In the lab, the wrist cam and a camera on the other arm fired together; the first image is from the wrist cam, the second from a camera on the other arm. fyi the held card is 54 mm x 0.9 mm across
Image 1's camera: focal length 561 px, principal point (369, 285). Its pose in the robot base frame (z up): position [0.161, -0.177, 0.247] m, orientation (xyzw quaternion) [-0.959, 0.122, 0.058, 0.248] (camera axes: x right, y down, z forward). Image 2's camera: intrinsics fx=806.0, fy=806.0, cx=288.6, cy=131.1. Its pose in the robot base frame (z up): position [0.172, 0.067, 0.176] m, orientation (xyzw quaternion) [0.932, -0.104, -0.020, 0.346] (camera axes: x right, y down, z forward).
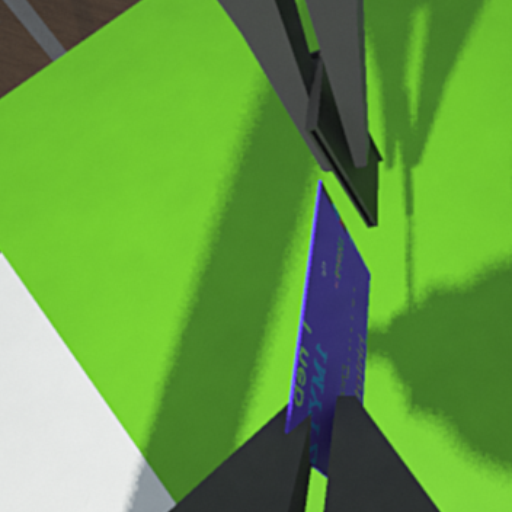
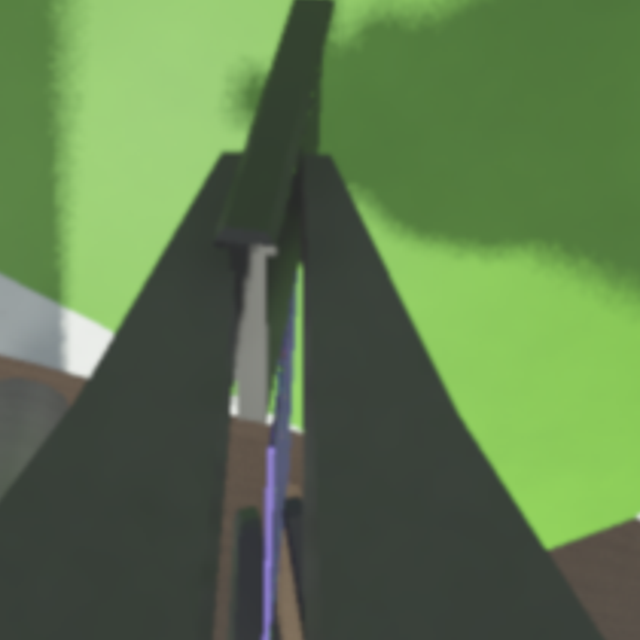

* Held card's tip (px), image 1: (347, 231)
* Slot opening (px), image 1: (345, 183)
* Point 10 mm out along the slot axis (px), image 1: (344, 204)
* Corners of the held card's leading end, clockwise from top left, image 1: (320, 183), (323, 182), (369, 271), (367, 272)
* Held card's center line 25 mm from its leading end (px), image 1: (342, 290)
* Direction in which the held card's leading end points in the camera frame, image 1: [0.05, -0.83, 0.55]
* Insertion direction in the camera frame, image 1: [0.02, -0.86, 0.51]
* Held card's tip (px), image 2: (286, 323)
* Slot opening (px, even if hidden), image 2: (284, 274)
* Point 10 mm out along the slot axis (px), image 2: (283, 312)
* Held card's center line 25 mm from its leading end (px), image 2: (283, 405)
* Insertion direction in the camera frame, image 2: [0.01, -0.79, -0.61]
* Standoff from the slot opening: 0.019 m
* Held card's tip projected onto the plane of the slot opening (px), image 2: (287, 255)
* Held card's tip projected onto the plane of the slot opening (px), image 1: (349, 191)

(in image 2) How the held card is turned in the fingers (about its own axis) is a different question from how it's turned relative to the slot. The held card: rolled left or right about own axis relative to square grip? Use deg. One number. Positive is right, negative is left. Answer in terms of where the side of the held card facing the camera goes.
-18.7

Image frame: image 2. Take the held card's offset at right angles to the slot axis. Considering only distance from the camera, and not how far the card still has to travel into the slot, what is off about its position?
It is too far from the camera

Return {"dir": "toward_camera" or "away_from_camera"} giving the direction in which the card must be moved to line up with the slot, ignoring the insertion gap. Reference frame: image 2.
{"dir": "toward_camera"}

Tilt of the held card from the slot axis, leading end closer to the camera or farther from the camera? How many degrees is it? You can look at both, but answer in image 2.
3.0 degrees farther

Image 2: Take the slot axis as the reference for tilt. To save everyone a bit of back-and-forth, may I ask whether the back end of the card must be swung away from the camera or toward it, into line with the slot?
Away

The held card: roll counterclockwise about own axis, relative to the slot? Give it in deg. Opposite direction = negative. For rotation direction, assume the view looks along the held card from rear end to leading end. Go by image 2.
-3.7

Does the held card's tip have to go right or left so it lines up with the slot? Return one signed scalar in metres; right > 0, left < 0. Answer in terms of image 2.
-0.001

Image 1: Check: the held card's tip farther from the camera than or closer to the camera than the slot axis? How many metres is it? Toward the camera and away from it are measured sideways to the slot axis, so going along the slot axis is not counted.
0.004 m farther

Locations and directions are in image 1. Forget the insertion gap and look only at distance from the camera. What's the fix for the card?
Move it toward the camera.

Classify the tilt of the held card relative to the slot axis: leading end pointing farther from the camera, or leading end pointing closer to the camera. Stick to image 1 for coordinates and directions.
Farther
